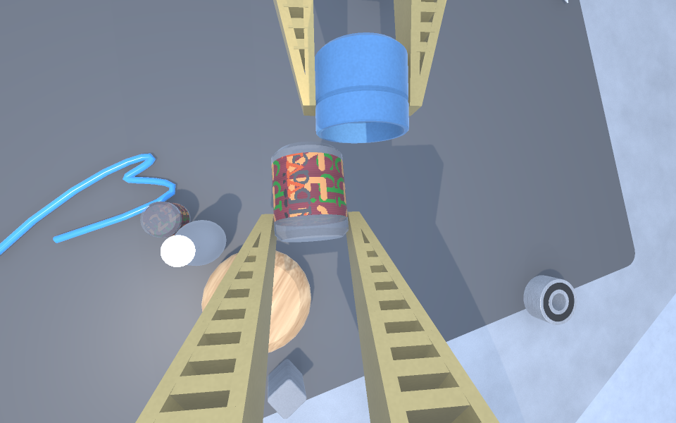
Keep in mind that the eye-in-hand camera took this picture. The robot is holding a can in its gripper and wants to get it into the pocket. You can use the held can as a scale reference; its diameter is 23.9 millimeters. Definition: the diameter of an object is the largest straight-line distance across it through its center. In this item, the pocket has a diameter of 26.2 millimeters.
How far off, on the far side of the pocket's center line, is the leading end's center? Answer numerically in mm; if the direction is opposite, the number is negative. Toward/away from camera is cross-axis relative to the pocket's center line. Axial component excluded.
7
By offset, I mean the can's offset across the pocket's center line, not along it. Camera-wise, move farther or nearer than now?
Nearer
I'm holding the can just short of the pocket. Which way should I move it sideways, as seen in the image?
Right.
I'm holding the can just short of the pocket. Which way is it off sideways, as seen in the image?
Left.
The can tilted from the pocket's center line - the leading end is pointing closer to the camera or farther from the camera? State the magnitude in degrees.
Farther, 11.3°
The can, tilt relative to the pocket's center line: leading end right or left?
Left
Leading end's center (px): [306, 153]
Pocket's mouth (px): [362, 133]
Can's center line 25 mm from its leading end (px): [311, 226]
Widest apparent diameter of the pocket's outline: 84 px
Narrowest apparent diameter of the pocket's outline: 20 px
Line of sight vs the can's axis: 68.4°
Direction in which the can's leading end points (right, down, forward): [-0.08, -0.98, 0.17]
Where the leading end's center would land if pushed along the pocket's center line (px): [306, 140]
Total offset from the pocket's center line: 20 mm
